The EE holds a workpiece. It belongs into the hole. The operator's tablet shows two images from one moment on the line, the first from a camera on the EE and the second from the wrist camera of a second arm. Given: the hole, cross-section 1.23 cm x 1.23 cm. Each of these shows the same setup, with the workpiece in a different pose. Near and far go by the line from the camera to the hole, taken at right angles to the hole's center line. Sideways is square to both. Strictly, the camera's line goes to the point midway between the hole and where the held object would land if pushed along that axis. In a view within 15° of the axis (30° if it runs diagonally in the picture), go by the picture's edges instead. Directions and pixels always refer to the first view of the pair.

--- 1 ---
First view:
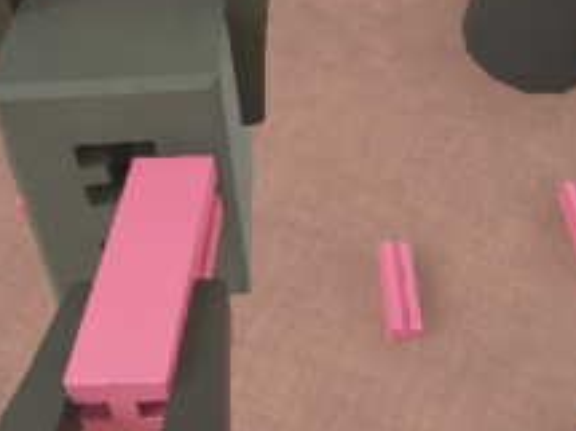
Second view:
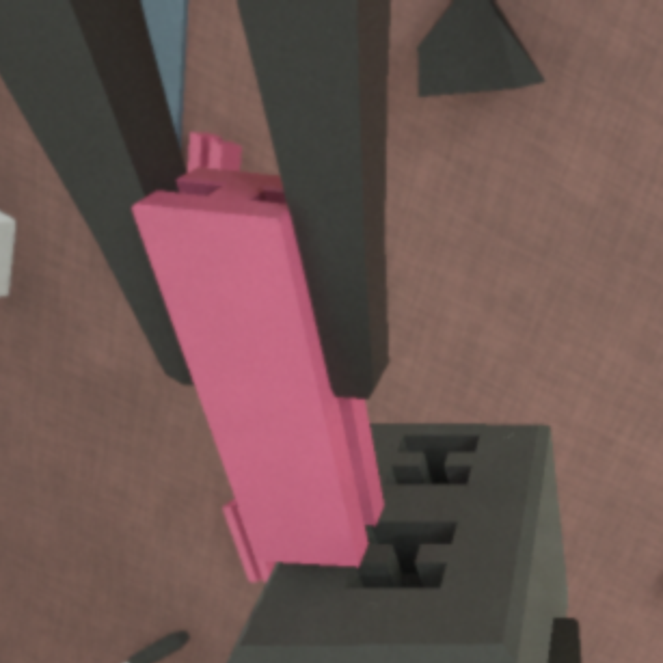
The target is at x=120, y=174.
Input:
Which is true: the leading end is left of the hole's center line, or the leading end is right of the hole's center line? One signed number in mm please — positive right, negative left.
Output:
9
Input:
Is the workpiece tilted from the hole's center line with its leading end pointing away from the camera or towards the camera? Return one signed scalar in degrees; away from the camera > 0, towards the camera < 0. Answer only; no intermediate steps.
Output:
-4.5
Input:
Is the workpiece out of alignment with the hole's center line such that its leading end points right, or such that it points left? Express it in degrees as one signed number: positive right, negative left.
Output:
4.3
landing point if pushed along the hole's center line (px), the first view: x=181, y=171
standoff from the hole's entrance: 4 mm

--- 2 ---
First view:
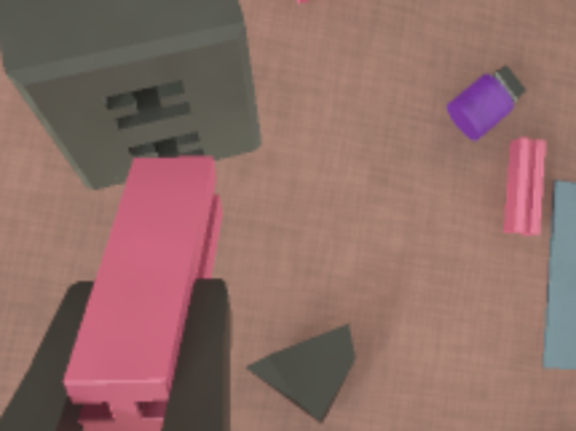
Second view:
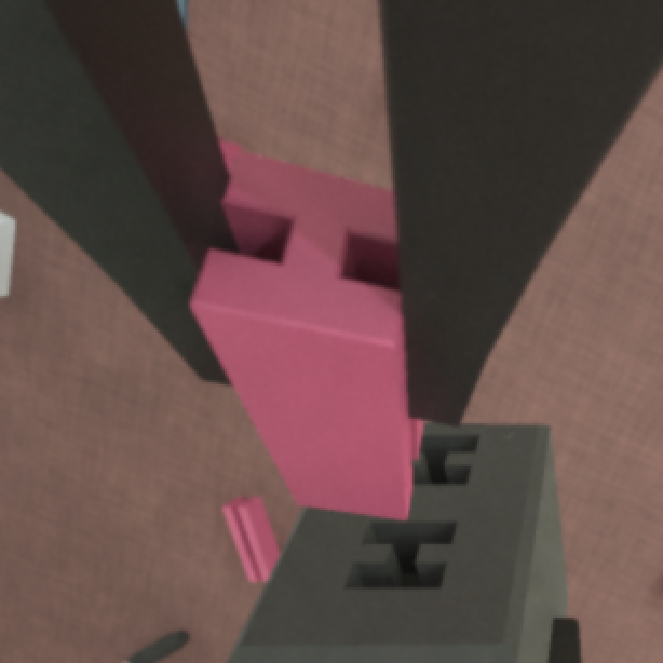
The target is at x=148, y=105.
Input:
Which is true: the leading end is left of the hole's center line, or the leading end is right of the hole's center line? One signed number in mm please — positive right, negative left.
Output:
2
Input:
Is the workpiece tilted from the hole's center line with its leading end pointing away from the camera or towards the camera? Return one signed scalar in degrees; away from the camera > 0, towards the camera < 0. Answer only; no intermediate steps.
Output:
28.8
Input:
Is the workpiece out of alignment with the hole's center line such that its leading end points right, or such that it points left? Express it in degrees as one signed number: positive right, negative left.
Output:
17.9
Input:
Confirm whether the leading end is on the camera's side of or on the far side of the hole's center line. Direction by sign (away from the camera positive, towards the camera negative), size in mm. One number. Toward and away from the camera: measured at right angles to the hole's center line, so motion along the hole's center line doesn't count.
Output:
1
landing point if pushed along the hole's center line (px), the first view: x=160, y=105
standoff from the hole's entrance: 15 mm

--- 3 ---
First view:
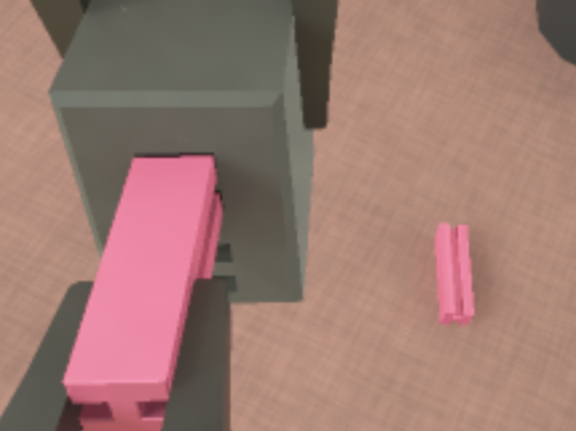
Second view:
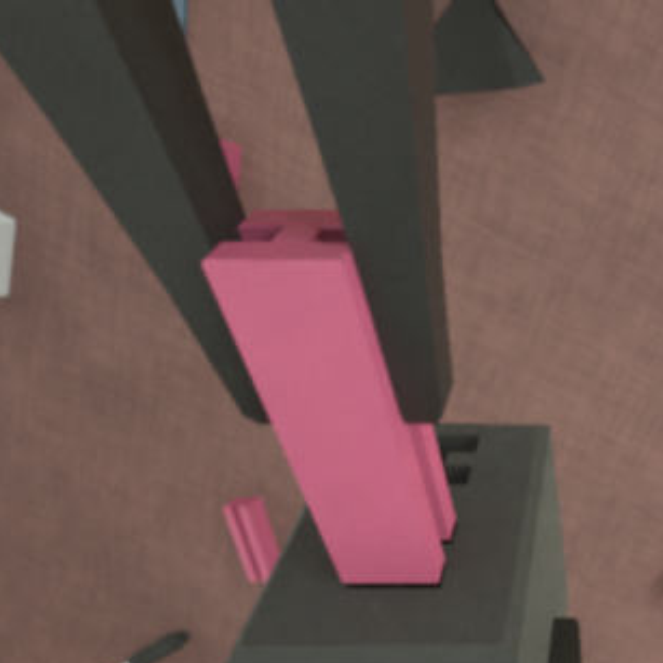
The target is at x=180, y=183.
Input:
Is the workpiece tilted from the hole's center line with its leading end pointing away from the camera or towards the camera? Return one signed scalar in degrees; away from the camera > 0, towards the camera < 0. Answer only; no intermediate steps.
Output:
0.0
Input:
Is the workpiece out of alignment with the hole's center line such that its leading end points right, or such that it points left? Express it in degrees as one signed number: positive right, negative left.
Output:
0.0
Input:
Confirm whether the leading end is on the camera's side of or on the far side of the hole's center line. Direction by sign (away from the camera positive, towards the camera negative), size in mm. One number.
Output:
0
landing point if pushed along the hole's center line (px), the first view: x=180, y=182
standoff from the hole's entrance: 1 mm

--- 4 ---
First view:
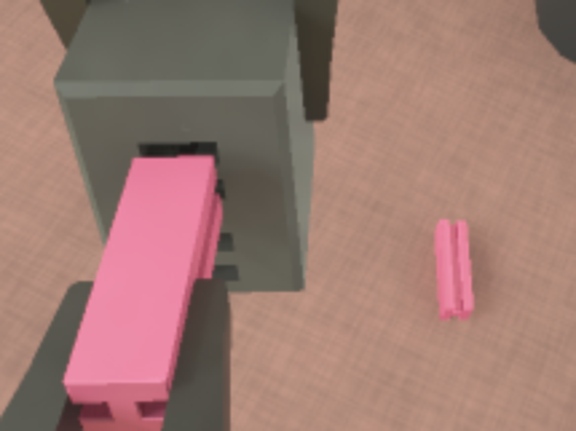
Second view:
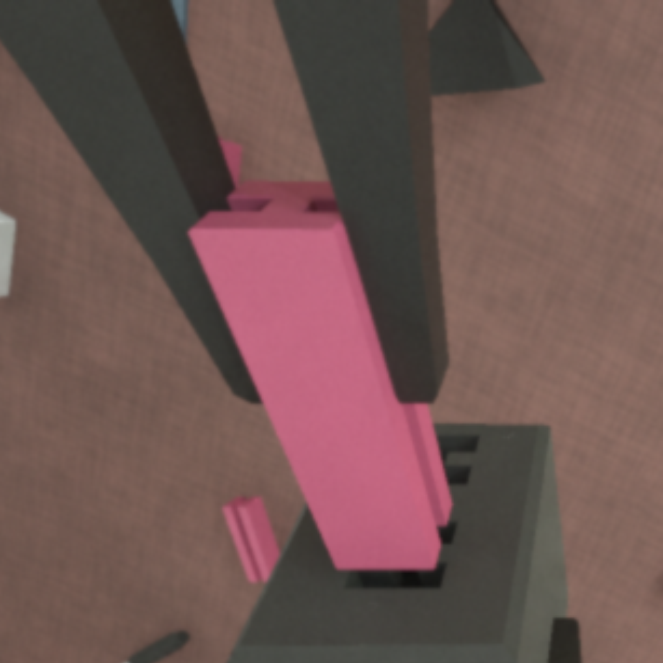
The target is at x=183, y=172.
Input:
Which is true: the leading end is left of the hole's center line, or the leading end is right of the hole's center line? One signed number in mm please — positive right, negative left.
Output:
0
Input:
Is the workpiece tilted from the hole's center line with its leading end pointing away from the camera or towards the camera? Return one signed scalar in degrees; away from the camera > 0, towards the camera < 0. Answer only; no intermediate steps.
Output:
0.0
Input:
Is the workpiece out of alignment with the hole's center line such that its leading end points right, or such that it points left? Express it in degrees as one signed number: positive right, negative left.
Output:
0.0
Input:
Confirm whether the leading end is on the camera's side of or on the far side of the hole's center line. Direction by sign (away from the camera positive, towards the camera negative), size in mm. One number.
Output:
0
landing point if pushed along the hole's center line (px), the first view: x=183, y=172
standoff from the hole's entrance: 3 mm

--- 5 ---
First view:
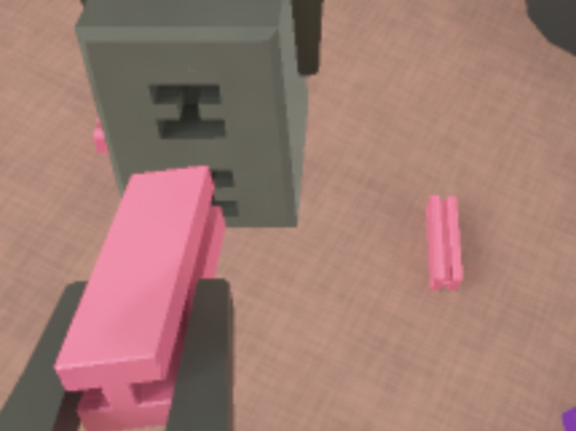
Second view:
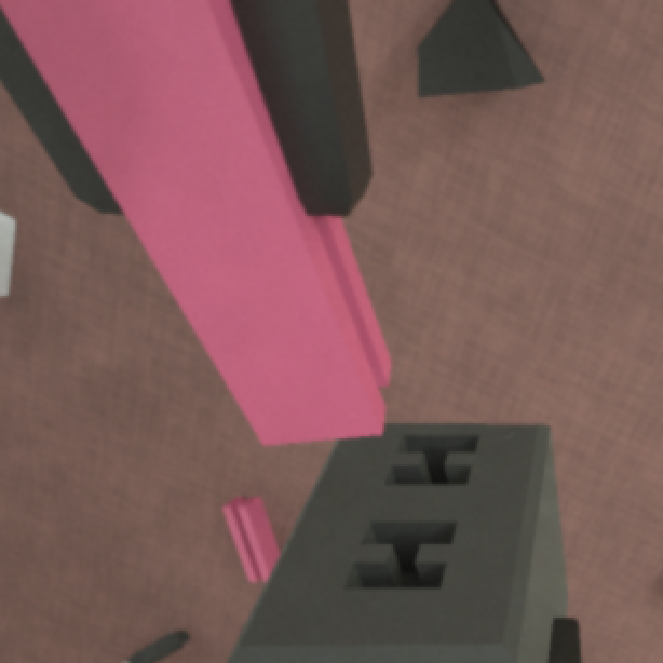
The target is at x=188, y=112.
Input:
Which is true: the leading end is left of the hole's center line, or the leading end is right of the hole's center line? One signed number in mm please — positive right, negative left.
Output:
2
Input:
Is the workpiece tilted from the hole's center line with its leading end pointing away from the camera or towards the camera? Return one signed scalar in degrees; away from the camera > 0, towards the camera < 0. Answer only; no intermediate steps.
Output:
7.3
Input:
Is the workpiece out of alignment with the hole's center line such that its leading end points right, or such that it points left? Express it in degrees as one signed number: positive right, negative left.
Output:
2.1
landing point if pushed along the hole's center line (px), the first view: x=201, y=111
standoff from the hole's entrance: 24 mm
